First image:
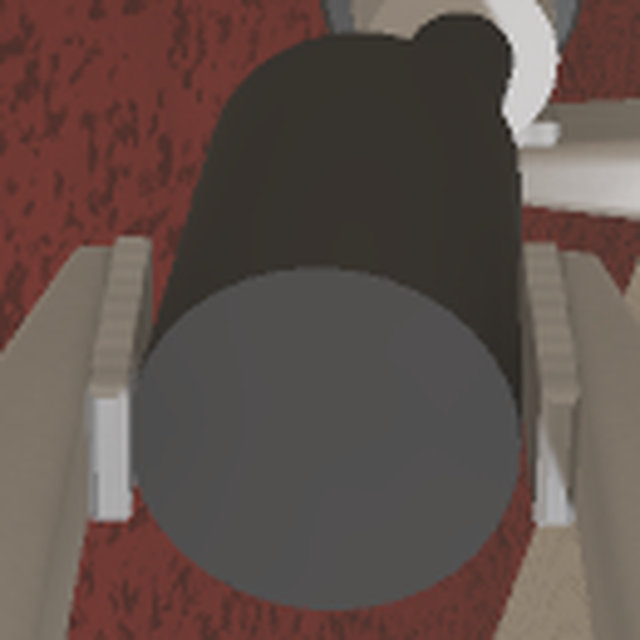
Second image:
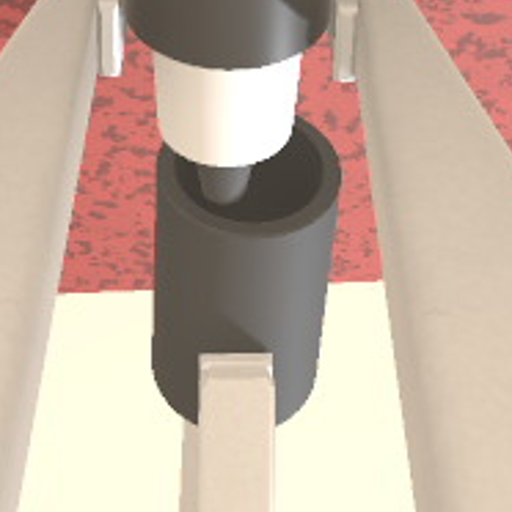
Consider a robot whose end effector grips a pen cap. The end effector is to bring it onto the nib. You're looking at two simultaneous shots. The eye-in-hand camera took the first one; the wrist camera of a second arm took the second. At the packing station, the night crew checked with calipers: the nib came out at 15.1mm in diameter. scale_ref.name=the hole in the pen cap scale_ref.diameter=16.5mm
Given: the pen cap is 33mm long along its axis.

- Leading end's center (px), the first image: (363, 176)
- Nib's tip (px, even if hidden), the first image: (465, 117)
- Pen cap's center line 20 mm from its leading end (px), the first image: (342, 322)
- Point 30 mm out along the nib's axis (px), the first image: (488, 349)
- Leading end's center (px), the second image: (249, 165)
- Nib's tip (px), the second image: (223, 188)
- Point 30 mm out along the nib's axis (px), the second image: (219, 385)
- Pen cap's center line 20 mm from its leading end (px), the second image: (239, 287)
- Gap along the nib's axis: 2.7 mm
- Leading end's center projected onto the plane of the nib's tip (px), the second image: (249, 145)
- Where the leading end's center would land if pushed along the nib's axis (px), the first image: (363, 158)
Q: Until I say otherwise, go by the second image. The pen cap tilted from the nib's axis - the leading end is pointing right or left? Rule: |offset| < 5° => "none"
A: none
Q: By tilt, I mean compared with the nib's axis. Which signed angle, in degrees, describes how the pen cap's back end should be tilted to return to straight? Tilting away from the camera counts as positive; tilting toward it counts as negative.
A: -4°
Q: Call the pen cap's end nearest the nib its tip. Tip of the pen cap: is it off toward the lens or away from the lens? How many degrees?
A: Toward the lens, 4°
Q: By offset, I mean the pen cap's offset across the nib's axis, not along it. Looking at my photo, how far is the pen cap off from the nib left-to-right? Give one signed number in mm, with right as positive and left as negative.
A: +2.6 mm
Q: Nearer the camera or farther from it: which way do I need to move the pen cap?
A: Nearer the camera.
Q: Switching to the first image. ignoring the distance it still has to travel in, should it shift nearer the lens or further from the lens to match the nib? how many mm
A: nearer the lens, 2.6 mm
